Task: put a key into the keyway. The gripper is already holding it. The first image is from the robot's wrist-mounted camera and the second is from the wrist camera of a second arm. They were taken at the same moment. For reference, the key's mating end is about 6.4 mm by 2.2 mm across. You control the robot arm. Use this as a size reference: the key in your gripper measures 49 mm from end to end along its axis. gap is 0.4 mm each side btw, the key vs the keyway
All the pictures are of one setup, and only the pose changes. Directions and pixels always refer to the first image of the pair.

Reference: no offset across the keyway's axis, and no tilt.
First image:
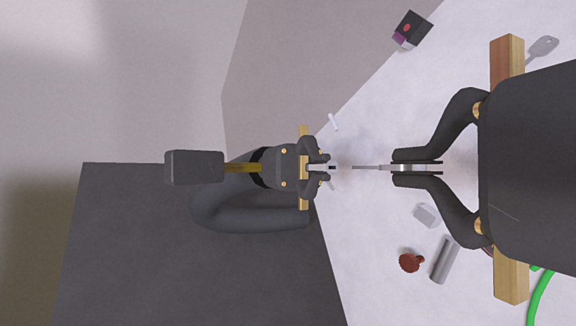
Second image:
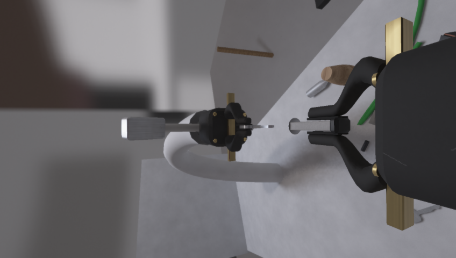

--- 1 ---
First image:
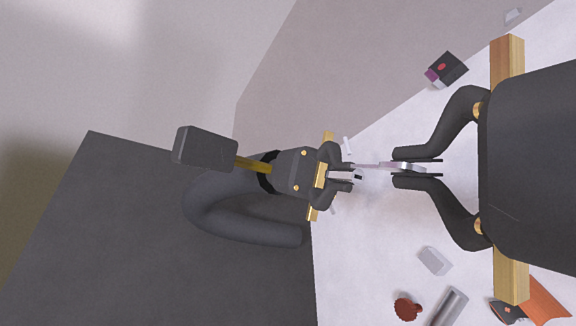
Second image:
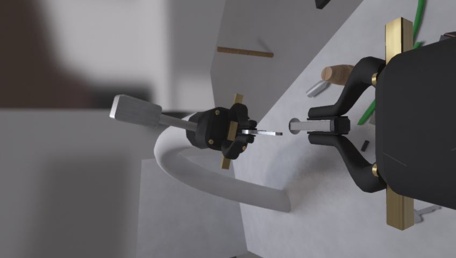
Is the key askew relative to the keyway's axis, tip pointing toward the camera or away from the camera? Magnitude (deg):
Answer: Toward, 2°

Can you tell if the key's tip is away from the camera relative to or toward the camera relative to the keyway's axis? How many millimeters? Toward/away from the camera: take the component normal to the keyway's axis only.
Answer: Toward, 8.8 mm
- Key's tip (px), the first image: (351, 166)

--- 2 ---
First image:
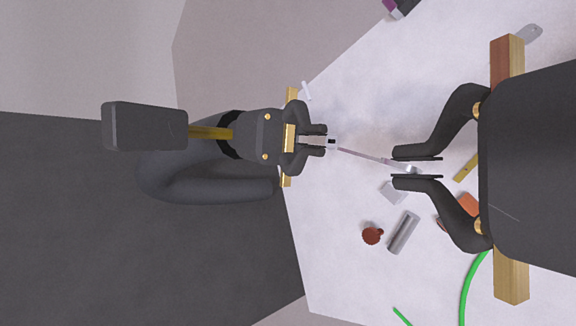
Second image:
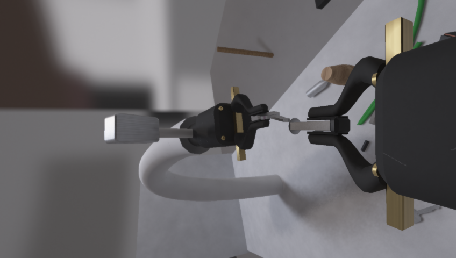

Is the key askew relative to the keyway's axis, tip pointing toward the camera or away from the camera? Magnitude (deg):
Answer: Toward, 13°

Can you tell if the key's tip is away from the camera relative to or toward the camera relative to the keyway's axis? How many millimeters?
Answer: Away, 0.2 mm
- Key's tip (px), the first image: (337, 148)

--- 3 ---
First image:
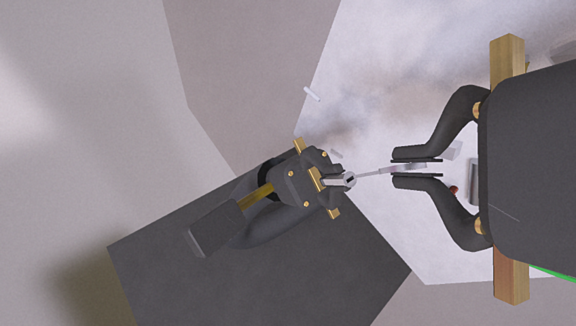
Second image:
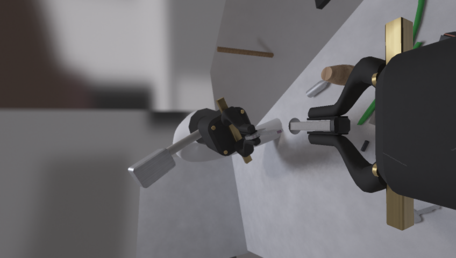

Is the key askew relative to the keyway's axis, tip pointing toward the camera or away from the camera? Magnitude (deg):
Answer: Away, 2°

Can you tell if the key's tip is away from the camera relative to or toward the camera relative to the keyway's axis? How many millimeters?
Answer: Toward, 3.5 mm
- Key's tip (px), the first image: (355, 176)

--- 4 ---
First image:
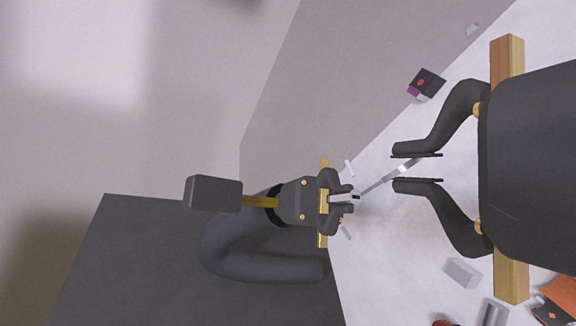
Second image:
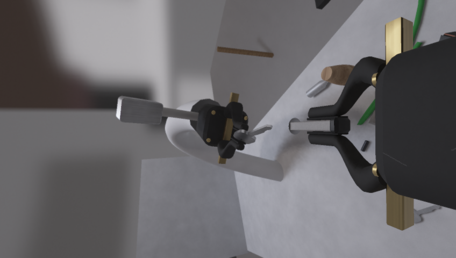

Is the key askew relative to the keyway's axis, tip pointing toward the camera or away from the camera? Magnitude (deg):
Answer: Away, 3°

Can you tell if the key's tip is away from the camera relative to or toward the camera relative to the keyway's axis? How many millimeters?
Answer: Toward, 8.1 mm
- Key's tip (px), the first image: (361, 194)
